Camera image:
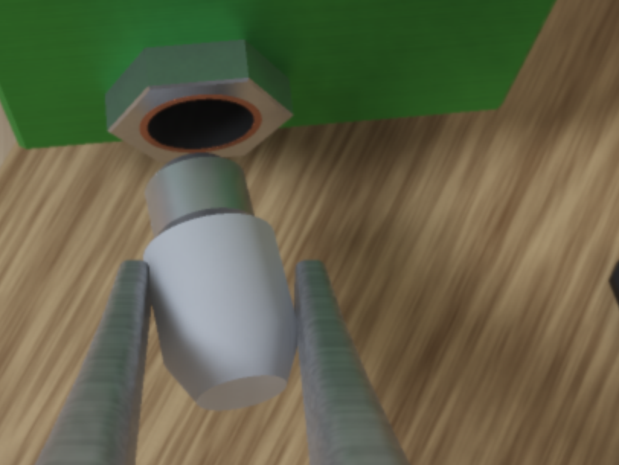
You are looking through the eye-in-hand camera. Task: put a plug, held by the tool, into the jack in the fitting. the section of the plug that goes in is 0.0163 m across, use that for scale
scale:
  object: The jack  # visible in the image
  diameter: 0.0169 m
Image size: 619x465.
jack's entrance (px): x=200, y=125
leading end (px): x=192, y=172
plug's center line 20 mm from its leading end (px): x=216, y=282
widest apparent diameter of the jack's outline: 107 px
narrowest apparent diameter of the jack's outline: 50 px
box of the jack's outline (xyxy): [147, 98, 253, 149]
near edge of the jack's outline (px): x=198, y=98
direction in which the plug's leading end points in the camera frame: [-0.20, -0.90, 0.39]
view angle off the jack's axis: 63°
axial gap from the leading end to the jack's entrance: 5 mm
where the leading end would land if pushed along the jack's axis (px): x=189, y=143
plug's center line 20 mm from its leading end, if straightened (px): x=202, y=289

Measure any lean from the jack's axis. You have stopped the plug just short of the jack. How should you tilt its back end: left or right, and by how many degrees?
Left, 7°

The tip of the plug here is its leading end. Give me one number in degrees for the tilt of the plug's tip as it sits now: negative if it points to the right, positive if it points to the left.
+7°

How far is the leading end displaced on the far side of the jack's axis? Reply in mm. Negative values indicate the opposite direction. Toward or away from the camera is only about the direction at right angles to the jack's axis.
6

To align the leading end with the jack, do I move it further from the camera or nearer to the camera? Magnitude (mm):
6 mm nearer

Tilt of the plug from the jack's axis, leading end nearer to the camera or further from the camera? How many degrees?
6° further

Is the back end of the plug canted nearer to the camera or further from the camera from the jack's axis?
nearer
